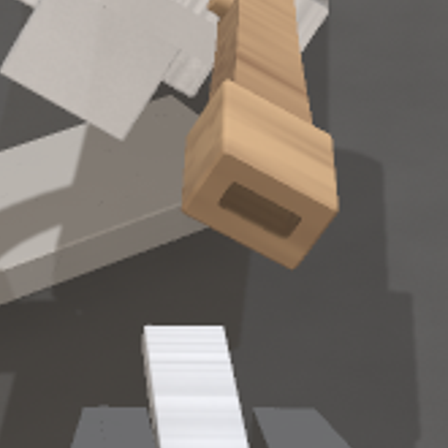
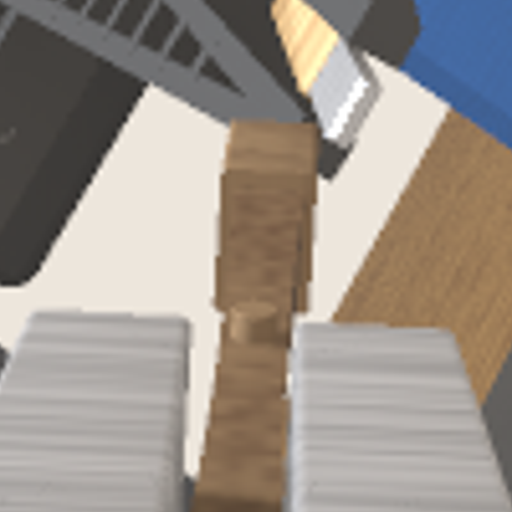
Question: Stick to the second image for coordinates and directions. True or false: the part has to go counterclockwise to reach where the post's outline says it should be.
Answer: False.
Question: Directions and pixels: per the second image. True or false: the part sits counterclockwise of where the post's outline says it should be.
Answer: True.
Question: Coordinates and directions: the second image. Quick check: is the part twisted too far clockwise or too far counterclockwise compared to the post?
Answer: counterclockwise
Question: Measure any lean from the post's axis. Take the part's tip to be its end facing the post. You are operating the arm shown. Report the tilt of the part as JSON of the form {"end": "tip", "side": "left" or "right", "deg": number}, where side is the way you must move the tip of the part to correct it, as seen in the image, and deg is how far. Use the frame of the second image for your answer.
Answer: {"end": "tip", "side": "left", "deg": 5}
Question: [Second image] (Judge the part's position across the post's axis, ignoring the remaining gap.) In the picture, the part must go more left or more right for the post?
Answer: More right
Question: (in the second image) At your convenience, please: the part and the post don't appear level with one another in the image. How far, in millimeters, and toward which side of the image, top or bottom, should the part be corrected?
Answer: Toward the top, 3.3 mm
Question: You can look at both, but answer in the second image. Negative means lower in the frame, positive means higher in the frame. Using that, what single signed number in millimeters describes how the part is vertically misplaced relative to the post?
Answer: -3.3 mm
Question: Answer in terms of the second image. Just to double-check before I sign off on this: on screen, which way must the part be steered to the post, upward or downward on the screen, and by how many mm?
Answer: Upward, 3.3 mm
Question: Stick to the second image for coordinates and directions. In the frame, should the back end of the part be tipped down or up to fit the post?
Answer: up
